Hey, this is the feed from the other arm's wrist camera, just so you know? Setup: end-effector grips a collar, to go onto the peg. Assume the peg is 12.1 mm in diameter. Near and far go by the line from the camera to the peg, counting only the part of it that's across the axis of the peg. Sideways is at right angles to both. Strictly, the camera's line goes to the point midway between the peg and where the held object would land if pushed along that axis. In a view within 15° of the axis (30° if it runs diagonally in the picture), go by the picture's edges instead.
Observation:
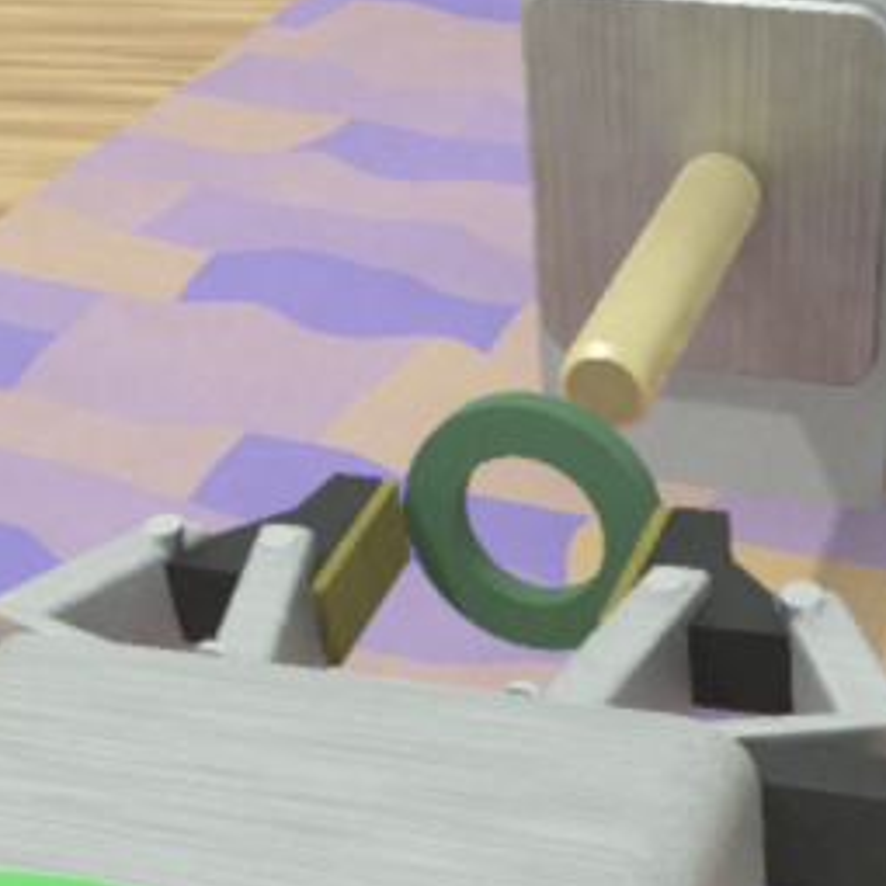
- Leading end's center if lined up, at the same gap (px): [573, 441]
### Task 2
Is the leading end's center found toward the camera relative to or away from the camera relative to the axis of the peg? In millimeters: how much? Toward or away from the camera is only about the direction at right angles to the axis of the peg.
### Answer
Away, 12 mm
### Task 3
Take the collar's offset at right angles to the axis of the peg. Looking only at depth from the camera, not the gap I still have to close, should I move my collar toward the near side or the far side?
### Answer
Toward the near side.
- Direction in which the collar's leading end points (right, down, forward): [0.36, -0.54, 0.76]
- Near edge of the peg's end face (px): [619, 363]
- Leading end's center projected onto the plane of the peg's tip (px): [569, 465]
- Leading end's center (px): [540, 516]
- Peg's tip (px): [602, 391]
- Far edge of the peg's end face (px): [586, 419]
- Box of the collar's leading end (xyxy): [418, 390, 667, 633]
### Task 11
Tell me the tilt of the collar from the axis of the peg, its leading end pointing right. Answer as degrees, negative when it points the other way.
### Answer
5.7
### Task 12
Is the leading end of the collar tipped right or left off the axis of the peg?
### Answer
Right
